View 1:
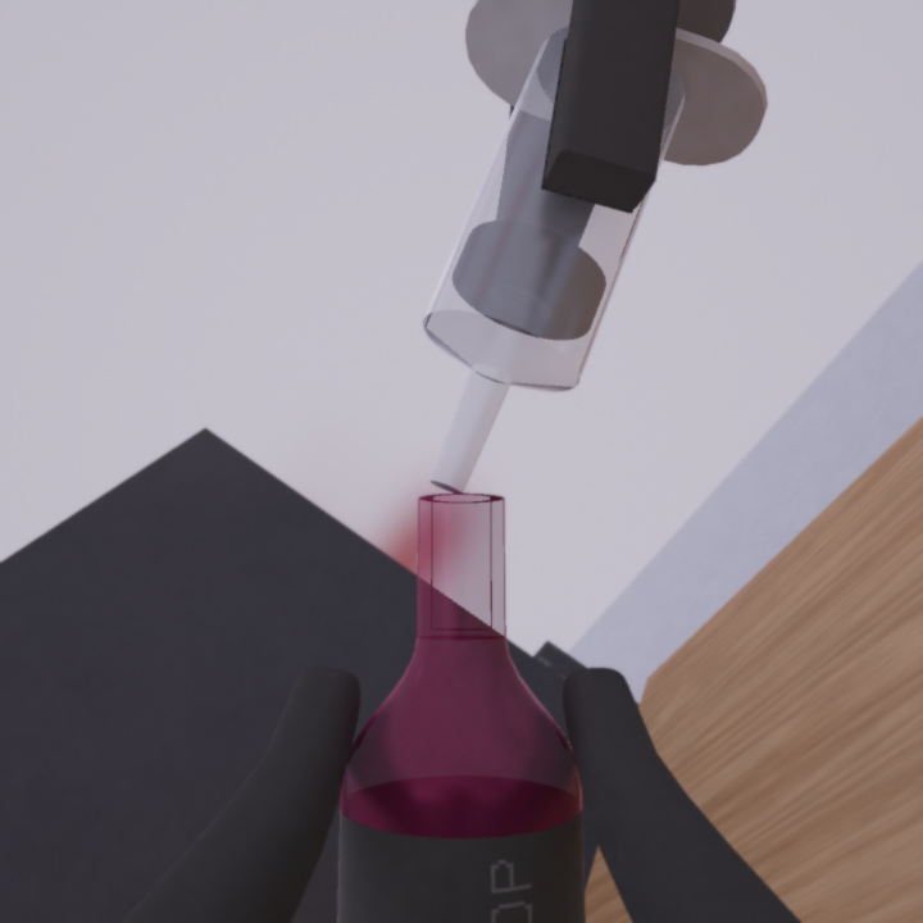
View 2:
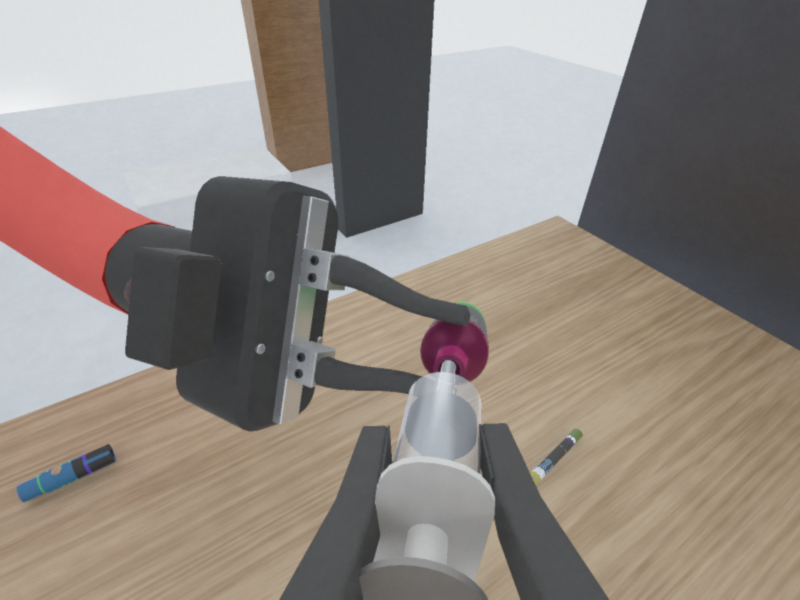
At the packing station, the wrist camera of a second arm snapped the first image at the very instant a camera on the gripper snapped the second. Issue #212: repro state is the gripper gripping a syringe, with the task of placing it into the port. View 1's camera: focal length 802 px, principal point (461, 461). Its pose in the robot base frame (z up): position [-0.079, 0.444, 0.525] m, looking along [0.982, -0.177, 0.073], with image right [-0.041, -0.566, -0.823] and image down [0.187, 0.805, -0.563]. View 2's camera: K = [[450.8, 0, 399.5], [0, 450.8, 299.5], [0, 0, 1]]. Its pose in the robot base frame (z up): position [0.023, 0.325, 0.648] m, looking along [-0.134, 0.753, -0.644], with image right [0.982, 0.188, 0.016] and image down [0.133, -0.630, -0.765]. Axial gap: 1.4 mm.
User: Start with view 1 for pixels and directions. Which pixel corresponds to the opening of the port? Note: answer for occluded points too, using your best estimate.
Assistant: (461, 498)
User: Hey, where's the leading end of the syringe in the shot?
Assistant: (446, 487)
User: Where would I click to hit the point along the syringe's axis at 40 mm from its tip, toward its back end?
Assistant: (553, 221)
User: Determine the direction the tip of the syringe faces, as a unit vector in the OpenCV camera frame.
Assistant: [-0.37, 0.91, -0.20]
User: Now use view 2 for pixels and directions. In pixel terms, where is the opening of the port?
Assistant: (449, 370)
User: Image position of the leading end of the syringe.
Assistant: (448, 365)
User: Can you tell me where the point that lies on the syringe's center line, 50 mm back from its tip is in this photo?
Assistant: (434, 483)
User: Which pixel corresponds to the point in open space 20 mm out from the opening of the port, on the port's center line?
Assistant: (444, 386)
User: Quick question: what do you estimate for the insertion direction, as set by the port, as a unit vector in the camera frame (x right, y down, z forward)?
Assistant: [0.17, -0.08, 0.98]
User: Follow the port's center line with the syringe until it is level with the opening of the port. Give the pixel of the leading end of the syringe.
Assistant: (449, 364)
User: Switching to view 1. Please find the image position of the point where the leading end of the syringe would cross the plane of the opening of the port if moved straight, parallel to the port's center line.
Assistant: (446, 498)
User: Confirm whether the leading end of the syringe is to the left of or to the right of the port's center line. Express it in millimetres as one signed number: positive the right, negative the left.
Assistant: -2
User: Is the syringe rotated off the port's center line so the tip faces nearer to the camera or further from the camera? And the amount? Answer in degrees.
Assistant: Nearer, 3°
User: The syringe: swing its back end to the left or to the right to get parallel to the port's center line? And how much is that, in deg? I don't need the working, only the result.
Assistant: Left, 21°
